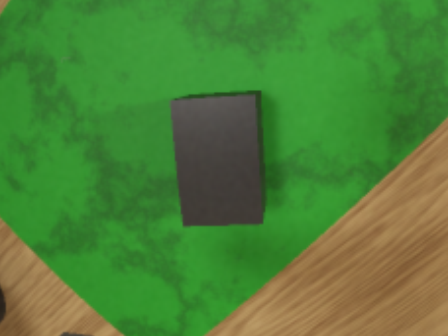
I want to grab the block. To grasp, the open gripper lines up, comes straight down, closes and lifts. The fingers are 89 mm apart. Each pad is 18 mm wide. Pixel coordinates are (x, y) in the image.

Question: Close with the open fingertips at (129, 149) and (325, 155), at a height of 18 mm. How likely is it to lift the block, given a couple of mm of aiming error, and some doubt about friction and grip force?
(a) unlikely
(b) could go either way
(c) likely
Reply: c
